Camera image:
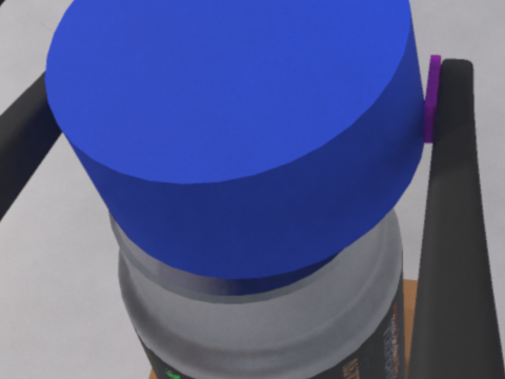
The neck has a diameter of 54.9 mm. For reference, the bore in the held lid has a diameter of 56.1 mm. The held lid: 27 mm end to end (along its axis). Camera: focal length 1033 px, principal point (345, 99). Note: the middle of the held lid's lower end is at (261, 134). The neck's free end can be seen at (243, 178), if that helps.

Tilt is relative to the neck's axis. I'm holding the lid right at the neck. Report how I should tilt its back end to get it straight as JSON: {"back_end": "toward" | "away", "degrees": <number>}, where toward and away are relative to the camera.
{"back_end": "toward", "degrees": 2}

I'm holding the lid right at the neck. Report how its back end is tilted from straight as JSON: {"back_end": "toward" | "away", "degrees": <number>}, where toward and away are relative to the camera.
{"back_end": "away", "degrees": 2}

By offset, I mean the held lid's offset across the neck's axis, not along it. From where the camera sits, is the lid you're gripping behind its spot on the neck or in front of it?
In front

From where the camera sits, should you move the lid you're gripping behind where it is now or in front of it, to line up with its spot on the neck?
Behind

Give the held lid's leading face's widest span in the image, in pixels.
333 px

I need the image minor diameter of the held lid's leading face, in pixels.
253 px

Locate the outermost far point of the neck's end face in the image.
(224, 81)

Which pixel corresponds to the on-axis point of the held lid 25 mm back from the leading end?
(228, 40)

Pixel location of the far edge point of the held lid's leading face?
(237, 22)

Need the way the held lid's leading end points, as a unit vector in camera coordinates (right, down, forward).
[0.15, 0.64, 0.76]

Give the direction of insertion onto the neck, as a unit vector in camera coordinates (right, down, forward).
[0.06, 0.63, 0.77]

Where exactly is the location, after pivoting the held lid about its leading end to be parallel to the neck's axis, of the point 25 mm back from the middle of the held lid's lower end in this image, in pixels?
(243, 41)

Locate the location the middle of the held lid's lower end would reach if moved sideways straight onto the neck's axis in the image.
(229, 116)

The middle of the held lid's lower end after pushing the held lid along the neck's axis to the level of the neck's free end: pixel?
(273, 195)

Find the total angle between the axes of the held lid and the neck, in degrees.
6 degrees
